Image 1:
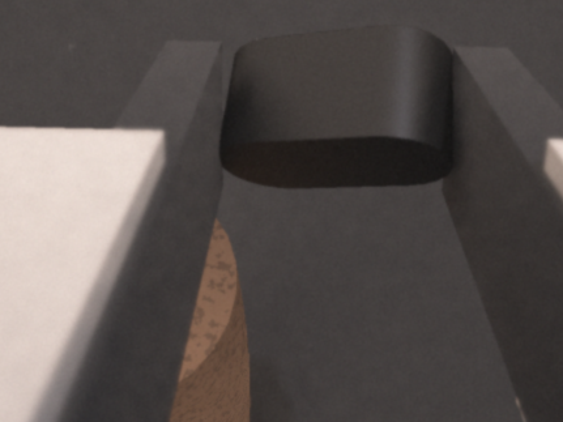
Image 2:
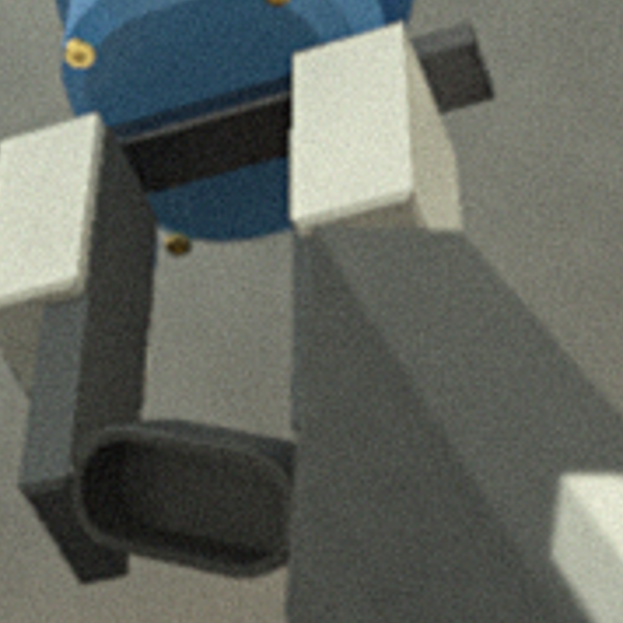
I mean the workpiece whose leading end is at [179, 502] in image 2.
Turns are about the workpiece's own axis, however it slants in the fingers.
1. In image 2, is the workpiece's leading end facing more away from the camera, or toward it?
toward
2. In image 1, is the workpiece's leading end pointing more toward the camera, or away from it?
away
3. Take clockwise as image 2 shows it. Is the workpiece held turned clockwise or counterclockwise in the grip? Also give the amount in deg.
22.2 degrees clockwise
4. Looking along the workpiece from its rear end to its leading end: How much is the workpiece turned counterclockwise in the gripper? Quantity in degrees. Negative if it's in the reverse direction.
22.2
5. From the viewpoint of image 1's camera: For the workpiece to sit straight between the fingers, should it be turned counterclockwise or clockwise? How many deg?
22.2 degrees clockwise
